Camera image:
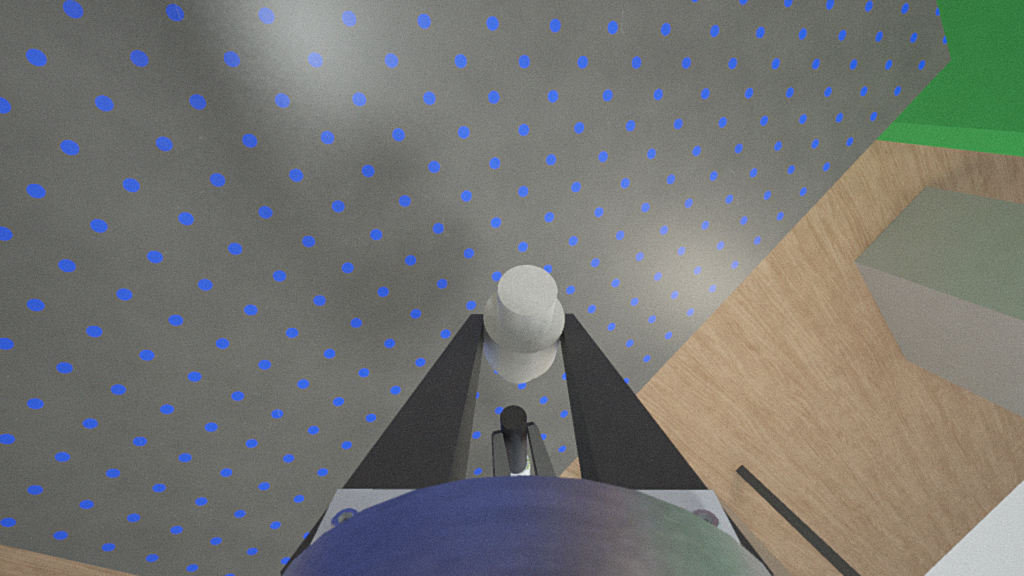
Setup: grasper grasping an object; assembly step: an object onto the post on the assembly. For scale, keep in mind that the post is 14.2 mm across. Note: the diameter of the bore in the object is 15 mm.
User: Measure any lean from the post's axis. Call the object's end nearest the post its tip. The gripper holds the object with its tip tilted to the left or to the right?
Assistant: The tip is tilted to the left.
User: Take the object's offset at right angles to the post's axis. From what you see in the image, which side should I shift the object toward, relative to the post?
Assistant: The left
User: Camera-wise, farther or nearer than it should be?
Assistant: Nearer
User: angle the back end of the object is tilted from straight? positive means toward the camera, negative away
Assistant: +12°
